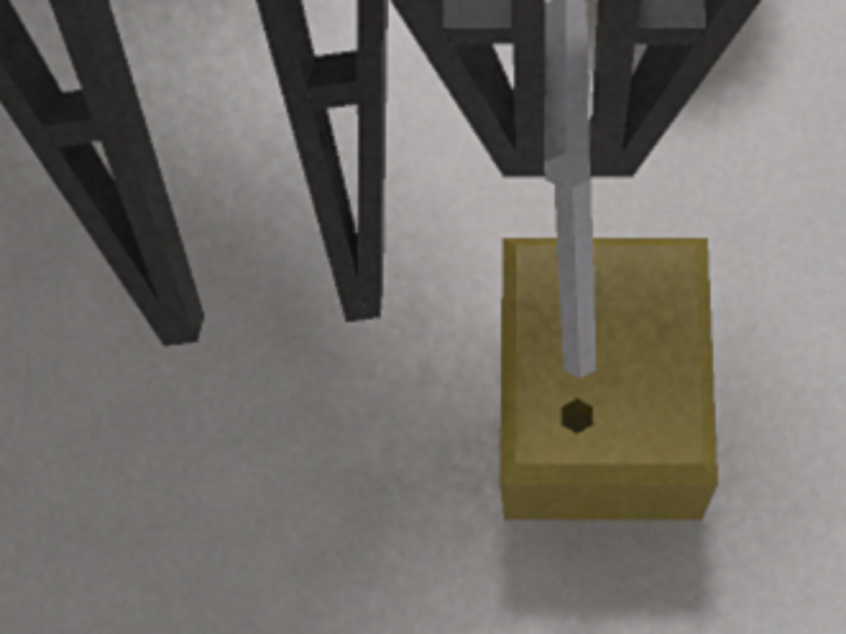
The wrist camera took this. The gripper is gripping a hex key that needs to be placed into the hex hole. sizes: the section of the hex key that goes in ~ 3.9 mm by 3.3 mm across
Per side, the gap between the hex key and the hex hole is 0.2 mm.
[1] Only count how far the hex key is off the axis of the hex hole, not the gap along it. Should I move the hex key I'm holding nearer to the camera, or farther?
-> I should move it nearer.

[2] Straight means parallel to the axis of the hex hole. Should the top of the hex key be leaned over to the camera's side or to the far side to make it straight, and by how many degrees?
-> To the camera's side, 18 degrees.

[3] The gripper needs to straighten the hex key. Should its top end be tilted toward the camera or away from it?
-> toward

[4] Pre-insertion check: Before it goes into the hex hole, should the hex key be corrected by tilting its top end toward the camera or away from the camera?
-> Its top end should be tilted 18° toward the camera.

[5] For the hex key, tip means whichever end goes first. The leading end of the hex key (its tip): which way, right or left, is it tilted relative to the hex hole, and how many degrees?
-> Right, 4°

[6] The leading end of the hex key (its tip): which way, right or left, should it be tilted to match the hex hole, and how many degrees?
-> Left, 4°
